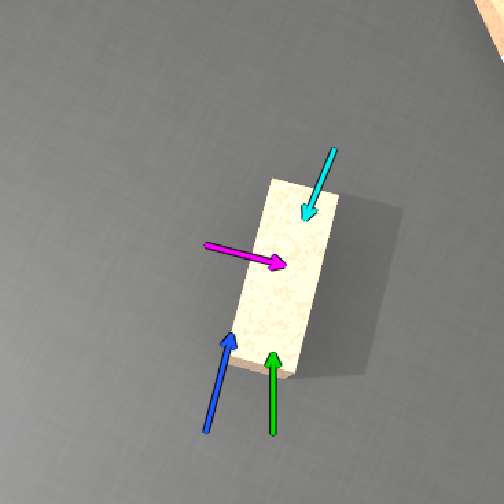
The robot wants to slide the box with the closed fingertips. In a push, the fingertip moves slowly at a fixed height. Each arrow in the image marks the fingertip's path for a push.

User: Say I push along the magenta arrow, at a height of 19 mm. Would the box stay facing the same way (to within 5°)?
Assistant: No
